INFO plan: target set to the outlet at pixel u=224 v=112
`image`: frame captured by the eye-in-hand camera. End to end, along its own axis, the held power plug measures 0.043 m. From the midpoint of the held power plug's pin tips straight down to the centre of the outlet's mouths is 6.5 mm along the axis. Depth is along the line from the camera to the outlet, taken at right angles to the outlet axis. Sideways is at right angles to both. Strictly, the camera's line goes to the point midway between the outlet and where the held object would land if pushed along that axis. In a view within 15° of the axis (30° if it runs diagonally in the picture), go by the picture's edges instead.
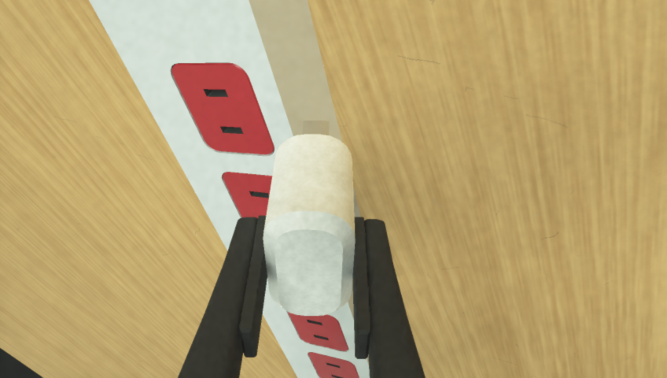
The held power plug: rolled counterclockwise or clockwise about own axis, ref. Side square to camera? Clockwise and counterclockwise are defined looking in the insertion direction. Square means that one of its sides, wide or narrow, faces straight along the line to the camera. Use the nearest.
counterclockwise
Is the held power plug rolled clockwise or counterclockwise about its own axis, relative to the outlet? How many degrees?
clockwise, 12°
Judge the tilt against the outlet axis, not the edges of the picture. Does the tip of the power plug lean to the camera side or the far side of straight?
It leans to the far side, by 15°.
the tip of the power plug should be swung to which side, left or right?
right
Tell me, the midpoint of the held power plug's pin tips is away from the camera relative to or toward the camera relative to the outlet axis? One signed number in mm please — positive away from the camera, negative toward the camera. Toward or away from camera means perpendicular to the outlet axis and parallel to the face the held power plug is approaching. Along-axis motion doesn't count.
-18.1
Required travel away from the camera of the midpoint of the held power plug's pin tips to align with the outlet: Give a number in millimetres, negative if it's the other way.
18.1
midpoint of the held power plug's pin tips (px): (316, 143)
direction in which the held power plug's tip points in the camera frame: [0.01, -0.66, 0.75]
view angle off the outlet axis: 49°
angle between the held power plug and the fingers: 0°
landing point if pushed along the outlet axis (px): (325, 127)
